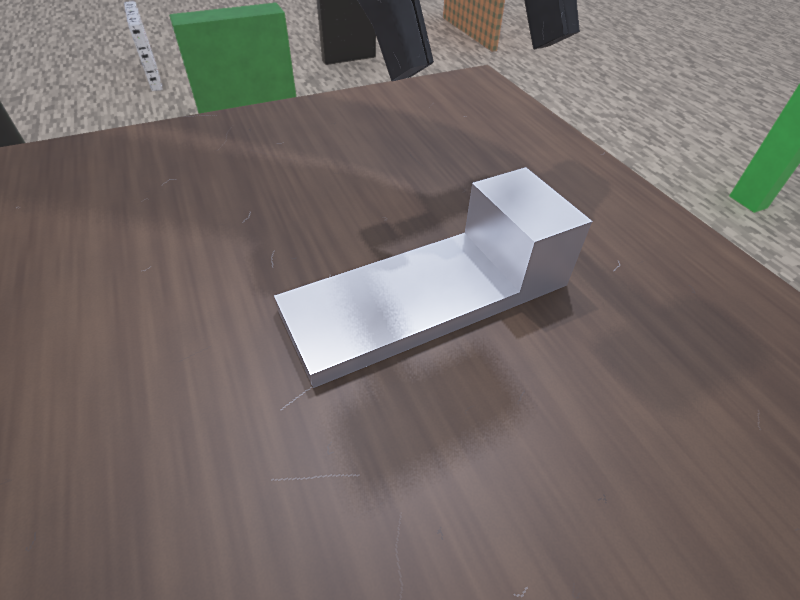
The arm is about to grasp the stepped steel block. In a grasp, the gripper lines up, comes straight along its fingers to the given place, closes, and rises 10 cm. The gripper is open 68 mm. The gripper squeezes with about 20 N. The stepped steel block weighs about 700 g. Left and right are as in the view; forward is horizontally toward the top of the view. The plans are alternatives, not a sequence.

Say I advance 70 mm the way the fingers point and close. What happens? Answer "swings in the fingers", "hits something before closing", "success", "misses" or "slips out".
success

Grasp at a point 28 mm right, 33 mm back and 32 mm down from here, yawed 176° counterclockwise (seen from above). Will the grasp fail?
Yes

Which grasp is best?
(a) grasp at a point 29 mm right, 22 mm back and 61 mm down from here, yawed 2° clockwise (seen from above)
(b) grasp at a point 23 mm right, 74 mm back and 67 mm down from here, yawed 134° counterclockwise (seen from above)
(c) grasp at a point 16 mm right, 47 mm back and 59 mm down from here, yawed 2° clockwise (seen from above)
(c)

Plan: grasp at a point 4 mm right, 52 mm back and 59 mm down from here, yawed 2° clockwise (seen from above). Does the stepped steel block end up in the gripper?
Yes.

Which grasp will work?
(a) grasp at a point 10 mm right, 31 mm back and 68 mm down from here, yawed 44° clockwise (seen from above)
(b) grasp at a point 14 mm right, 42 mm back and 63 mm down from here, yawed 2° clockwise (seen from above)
(b)

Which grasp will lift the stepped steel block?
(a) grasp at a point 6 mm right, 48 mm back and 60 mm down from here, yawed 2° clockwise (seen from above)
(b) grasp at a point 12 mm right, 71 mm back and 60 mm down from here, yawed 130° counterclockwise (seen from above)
(a)

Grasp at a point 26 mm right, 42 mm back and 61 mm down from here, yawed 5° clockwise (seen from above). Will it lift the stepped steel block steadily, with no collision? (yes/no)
yes

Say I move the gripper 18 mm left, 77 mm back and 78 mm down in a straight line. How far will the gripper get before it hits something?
About 58 mm

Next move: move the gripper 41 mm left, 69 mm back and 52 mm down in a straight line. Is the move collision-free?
No
